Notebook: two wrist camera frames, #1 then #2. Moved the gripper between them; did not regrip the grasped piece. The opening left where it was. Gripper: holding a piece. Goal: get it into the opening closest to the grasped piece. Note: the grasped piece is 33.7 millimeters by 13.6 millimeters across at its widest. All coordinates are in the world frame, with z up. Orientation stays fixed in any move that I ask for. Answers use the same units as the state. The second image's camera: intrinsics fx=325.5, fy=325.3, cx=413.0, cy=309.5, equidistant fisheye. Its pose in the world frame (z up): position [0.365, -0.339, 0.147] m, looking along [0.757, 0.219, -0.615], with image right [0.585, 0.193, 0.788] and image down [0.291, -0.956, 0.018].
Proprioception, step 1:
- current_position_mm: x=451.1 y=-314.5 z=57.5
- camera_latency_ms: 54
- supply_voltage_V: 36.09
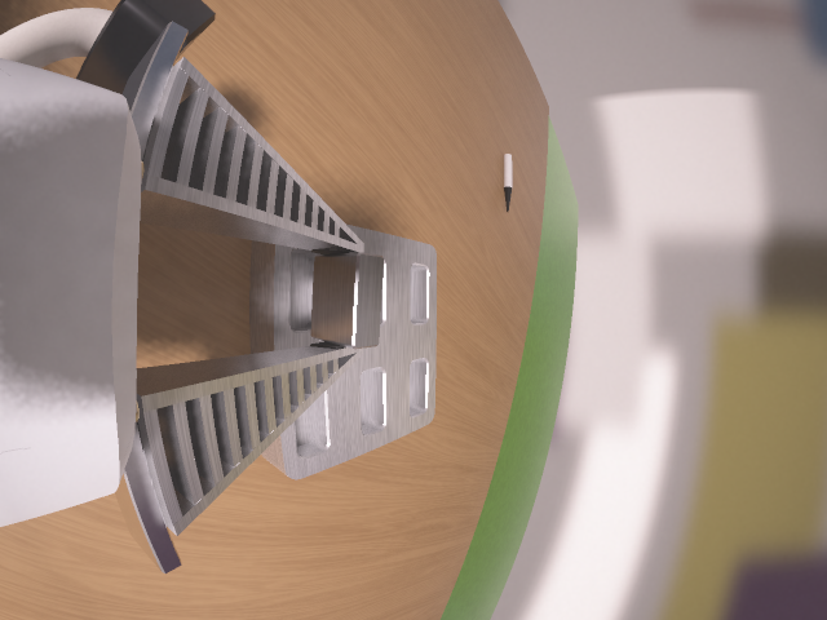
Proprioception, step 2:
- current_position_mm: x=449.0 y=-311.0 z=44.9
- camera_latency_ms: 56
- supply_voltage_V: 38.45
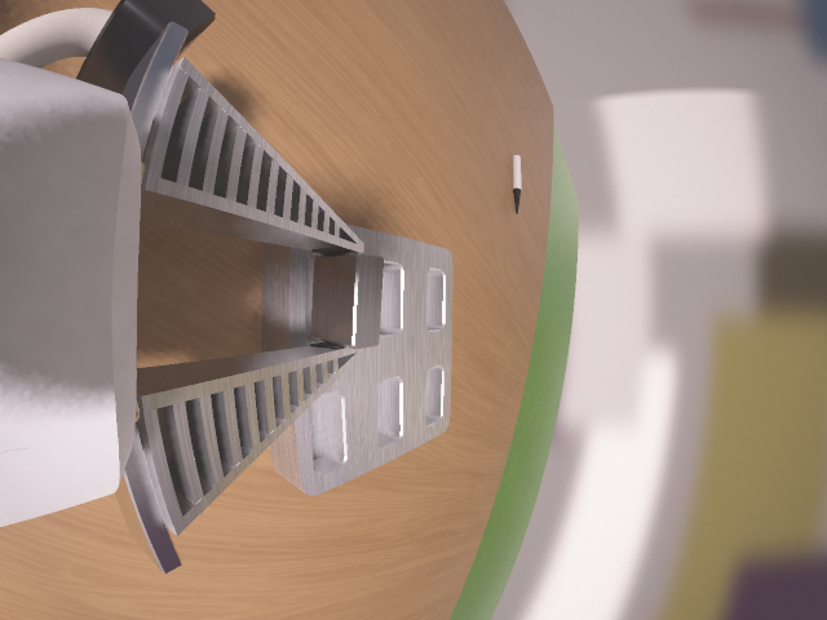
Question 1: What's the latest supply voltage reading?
38.45 V
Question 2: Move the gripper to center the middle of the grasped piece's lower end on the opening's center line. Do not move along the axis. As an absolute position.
x=456.0 y=-308.9 z=44.9
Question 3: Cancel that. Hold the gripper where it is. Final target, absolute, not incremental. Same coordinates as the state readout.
x=449.0 y=-311.0 z=44.9
